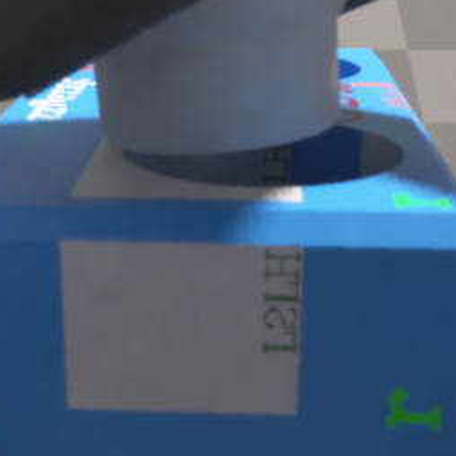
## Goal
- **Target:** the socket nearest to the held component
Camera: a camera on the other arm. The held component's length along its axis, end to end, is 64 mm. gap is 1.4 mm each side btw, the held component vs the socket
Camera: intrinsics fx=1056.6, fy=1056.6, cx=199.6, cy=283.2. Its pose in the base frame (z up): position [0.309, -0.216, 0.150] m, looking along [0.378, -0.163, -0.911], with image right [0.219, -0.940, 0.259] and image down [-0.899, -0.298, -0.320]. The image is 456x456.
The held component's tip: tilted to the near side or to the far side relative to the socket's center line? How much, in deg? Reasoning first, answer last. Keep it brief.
If it were straight, the held component would be seen about 77° from end-on
It's seen about 79° from end-on
Its tail end leans 79 - 77 = 2° to the far side, so its tip points to the near side
Final answer: 2 degrees to the near side
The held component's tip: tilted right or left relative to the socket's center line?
Right
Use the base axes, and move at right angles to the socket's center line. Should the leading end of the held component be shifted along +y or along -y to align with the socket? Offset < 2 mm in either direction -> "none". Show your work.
Move right ≈ 3.4 mm, along [0.19, -0.94, 0.29]
Move to the far side ≈ -2.7 mm, along [0.69, -0.08, -0.72]
y: 3.4 × -0.94 + -2.7 × -0.08 = -3.0 mm
Final answer: -y
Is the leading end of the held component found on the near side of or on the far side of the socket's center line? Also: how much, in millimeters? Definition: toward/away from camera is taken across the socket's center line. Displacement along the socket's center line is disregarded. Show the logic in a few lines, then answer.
Tip at [221, 127], socket at [262, 148]
Gap along the axis ≈ 1.0 mm
Pushed straight in, it lands at [220, 140]
Its miss has a component of 8.2 px to the far side
Scale that way ≈ 3.02 px/mm
Offset = 8.2 / 3.02 = 2.7 mm
Final answer: 2.7 mm to the far side
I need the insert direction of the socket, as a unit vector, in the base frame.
[-0.70, -0.33, -0.63]
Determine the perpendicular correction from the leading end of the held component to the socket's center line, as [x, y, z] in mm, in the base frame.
[-1.2, -2.9, 2.9]
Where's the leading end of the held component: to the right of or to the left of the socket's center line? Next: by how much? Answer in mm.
3.4 mm left
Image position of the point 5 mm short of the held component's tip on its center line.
[216, 65]
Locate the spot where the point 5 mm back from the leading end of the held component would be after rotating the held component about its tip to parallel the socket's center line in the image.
[221, 65]
